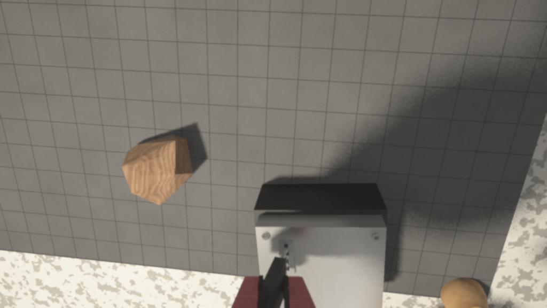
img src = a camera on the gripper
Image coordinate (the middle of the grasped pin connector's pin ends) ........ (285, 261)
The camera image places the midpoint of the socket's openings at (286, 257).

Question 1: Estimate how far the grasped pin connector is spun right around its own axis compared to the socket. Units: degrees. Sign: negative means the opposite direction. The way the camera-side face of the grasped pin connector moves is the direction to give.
4
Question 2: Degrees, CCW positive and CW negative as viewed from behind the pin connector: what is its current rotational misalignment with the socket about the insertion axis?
-4°
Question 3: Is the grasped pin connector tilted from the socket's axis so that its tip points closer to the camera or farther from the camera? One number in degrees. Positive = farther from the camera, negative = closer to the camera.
-1
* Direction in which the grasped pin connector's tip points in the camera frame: [0.29, -0.33, 0.90]
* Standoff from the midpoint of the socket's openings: 5.1 mm
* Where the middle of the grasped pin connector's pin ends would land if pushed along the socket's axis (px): (286, 255)
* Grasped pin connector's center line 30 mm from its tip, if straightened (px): (281, 302)
